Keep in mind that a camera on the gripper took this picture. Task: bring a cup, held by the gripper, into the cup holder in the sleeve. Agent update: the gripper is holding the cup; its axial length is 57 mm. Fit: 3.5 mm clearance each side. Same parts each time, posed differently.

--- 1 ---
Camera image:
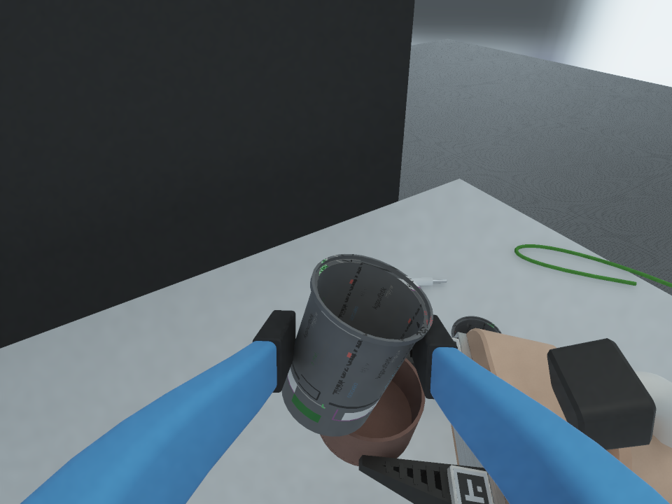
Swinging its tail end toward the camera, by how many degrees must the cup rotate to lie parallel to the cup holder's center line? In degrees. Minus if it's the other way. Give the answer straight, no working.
9

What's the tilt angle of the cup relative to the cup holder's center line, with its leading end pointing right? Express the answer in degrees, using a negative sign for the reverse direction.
-11

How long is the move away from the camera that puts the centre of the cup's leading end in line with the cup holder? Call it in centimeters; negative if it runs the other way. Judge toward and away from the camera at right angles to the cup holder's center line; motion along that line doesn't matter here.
1.22

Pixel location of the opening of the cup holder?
[371, 387]

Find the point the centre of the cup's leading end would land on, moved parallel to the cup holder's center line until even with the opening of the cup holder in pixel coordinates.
[325, 402]

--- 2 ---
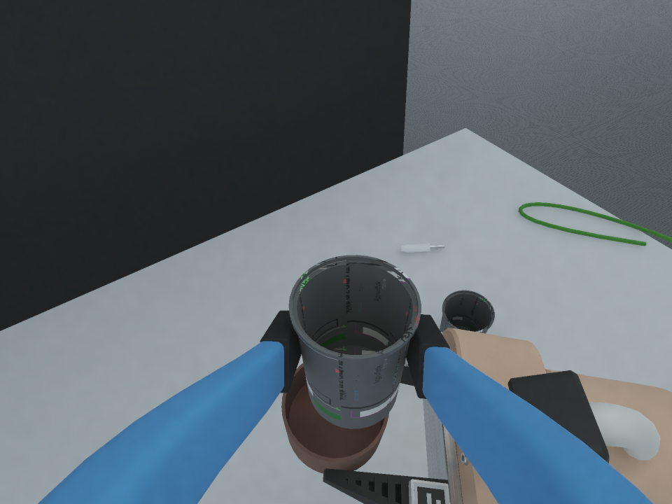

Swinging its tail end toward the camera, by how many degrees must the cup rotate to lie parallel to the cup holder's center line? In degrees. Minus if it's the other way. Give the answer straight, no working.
6

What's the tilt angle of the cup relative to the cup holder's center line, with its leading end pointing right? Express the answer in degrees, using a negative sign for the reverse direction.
3

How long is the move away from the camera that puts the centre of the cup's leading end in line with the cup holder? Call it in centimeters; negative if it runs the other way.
-0.46

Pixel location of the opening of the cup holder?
[335, 401]

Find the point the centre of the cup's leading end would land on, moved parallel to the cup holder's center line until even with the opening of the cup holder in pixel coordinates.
[351, 393]

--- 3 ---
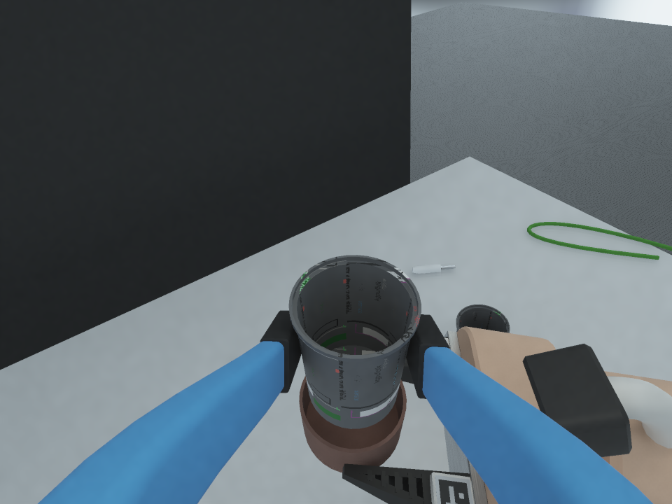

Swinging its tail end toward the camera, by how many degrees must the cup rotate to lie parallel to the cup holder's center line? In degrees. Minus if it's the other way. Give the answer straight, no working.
0

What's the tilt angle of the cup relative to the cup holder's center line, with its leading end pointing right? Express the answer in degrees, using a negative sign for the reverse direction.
0

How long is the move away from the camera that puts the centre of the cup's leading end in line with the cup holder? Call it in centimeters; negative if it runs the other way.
0.00

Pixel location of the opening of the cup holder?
[352, 395]

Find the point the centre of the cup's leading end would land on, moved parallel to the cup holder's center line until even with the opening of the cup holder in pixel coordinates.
[352, 395]

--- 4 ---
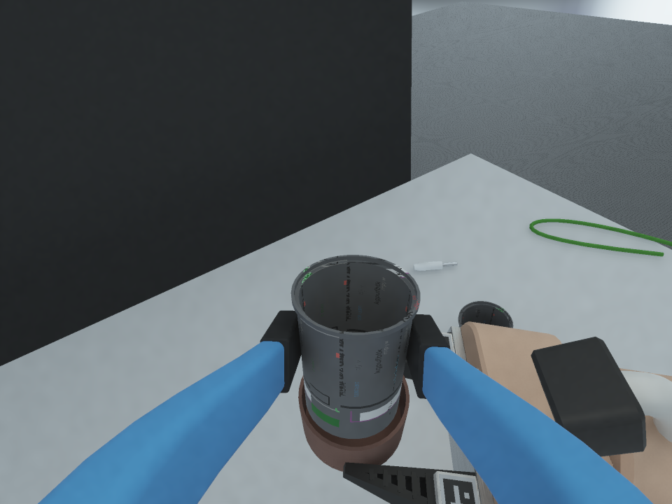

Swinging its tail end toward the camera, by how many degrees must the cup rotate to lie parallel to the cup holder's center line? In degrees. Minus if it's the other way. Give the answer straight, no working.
11

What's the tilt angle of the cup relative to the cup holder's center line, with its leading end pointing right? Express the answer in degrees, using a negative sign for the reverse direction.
0

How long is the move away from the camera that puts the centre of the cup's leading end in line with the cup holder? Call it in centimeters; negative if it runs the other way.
0.46

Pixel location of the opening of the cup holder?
[353, 392]

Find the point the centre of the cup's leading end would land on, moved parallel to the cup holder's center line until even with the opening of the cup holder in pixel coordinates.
[351, 402]

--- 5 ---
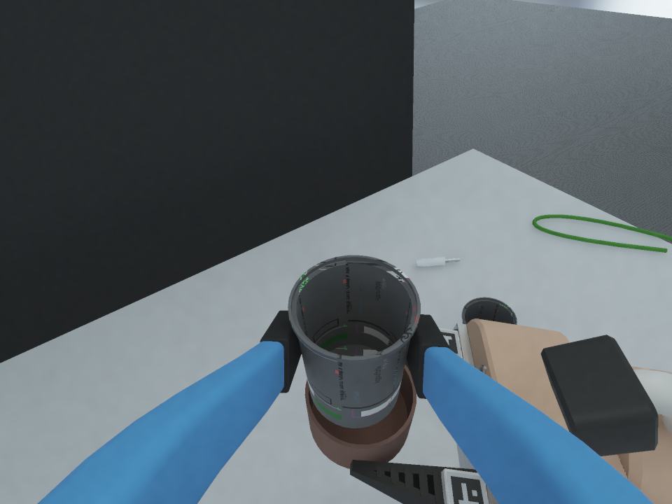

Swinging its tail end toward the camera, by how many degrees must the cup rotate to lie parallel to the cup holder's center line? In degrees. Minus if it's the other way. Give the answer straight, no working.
0

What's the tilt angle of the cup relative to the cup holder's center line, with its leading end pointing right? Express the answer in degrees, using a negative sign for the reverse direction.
1

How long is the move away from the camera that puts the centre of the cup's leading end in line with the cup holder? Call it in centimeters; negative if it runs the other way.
-0.13

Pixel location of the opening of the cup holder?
[360, 389]

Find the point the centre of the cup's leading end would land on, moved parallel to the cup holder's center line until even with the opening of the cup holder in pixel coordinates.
[354, 386]

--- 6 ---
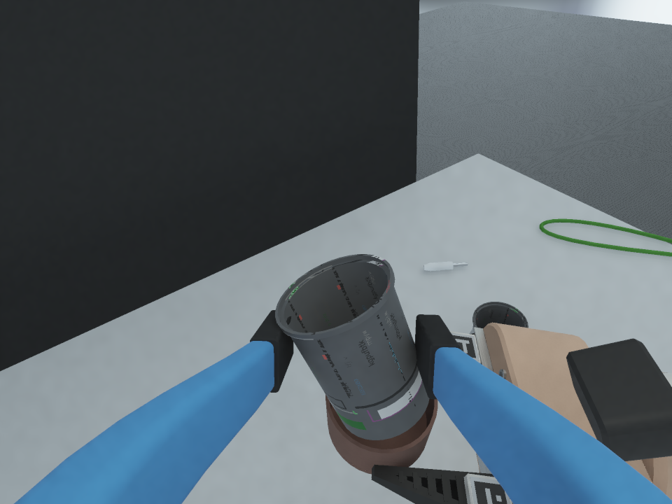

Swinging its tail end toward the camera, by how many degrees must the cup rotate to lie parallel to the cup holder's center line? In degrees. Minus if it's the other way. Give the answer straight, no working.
11

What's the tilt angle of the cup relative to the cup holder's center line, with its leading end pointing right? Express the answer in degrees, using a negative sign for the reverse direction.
23

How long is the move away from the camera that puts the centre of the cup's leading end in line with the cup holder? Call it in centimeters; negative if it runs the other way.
0.52

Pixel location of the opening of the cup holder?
[381, 393]

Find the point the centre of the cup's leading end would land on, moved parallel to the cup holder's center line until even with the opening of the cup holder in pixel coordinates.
[381, 405]

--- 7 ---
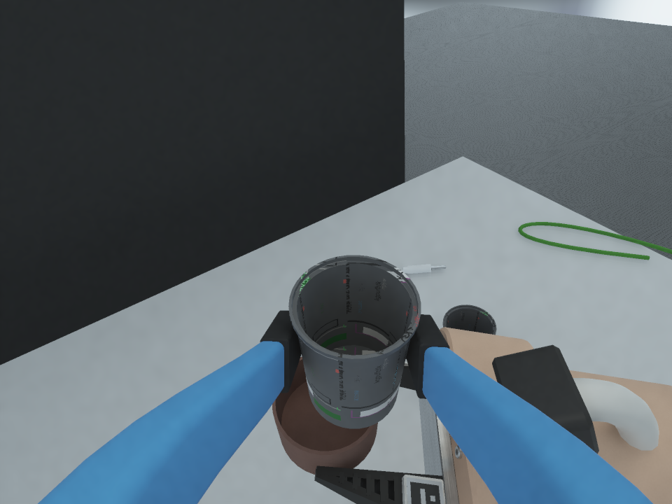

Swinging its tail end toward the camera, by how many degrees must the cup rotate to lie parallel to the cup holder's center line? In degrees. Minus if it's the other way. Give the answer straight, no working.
0

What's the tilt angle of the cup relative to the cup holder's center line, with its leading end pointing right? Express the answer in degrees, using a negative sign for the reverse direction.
0

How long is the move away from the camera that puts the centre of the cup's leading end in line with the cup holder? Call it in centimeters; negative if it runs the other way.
-0.09

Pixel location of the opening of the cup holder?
[326, 397]

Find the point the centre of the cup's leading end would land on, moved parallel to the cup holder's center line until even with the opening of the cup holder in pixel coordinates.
[352, 394]

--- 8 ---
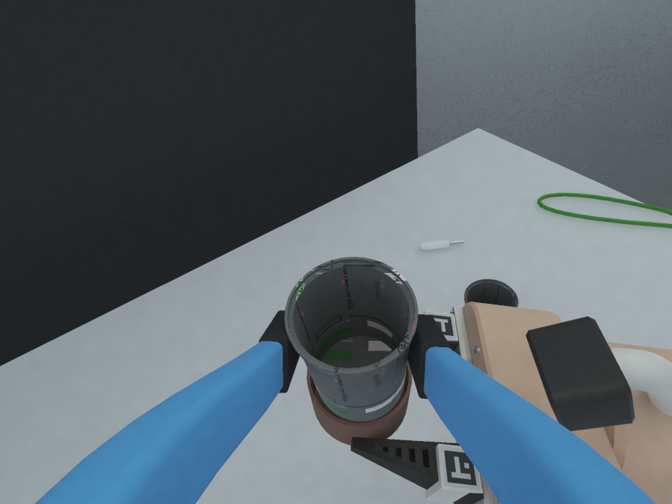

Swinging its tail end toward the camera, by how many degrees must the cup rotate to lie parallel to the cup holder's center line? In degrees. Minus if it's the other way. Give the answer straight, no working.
-4

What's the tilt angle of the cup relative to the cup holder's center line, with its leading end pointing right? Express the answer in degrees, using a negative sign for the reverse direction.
3

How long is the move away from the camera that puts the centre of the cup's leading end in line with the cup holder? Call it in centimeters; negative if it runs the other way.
0.49

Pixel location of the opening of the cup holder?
[358, 372]

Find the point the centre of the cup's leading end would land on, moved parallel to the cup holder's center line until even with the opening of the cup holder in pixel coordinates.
[360, 382]
